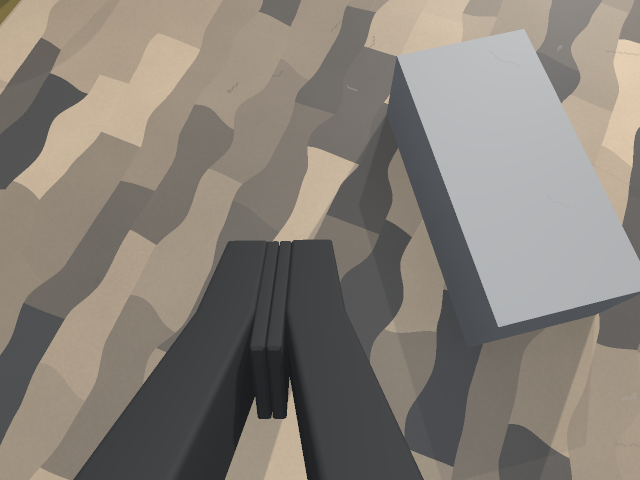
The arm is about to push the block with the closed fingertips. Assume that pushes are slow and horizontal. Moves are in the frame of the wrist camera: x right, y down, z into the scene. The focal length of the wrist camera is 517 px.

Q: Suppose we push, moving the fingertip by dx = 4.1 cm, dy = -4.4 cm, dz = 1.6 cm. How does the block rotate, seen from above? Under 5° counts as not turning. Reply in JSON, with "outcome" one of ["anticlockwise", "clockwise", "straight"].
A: {"outcome": "clockwise"}

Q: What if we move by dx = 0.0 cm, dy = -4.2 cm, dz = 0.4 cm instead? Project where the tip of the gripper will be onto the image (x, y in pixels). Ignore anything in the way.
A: (283, 90)

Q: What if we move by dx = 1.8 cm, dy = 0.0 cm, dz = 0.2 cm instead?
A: (361, 272)
